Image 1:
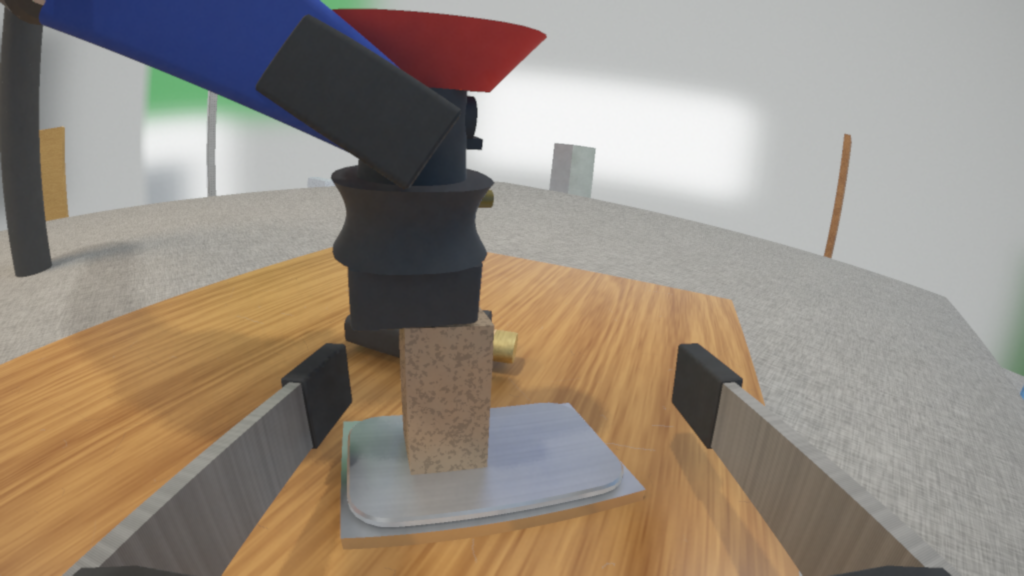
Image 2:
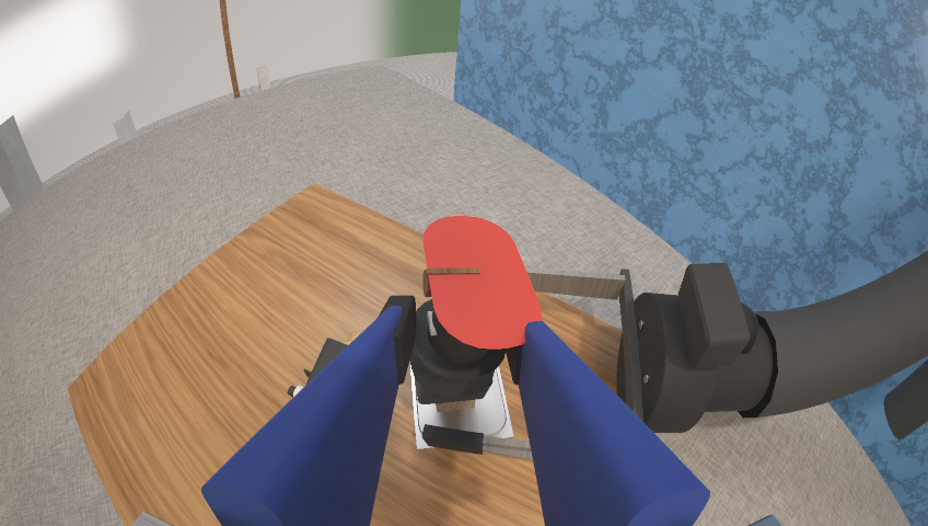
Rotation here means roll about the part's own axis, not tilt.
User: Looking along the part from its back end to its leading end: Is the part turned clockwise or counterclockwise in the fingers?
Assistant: counterclockwise

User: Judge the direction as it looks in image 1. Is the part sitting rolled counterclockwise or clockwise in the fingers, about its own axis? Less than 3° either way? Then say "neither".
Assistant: counterclockwise

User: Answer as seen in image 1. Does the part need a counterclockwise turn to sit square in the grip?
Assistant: no

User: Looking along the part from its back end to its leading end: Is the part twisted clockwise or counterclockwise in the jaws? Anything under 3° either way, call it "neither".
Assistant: counterclockwise
